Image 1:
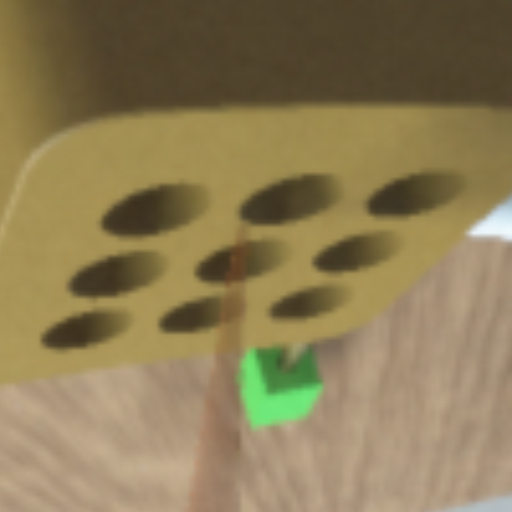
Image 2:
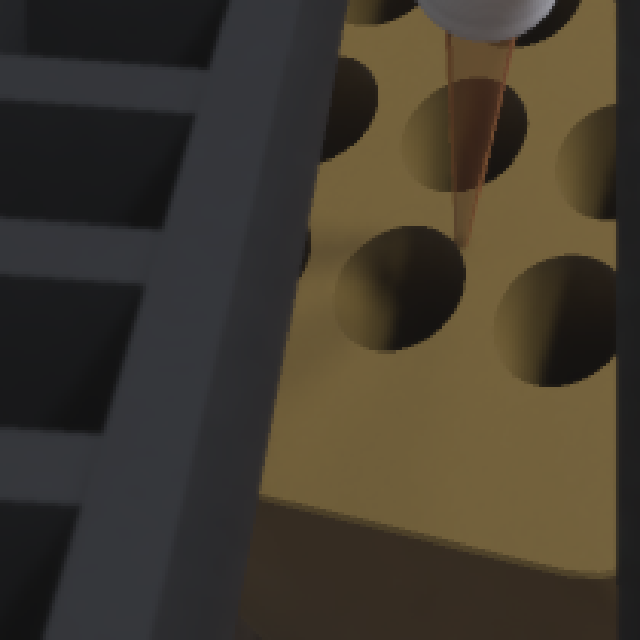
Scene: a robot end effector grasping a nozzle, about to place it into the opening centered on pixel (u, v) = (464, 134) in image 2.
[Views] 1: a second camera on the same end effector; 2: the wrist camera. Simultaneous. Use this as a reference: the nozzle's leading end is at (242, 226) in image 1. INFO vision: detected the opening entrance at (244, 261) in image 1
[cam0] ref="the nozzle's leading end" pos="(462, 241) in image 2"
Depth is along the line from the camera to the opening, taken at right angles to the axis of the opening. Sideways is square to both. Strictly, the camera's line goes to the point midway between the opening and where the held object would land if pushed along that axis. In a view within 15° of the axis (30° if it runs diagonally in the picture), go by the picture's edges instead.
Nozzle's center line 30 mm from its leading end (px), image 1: (214, 488)
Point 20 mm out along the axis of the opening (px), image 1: (291, 422)
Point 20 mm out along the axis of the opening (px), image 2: (389, 0)

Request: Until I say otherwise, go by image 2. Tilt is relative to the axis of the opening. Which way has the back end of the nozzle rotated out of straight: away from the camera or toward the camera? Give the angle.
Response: Toward the camera, 14°
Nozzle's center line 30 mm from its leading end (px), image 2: (478, 61)
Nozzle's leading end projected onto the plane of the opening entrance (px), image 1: (241, 224)
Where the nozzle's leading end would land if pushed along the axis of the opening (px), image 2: (463, 243)

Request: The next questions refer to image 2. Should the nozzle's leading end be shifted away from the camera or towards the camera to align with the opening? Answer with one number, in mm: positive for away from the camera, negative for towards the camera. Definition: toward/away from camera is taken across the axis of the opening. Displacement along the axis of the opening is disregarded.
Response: 9.7

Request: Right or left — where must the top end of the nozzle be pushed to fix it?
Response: It must be pushed to the left.
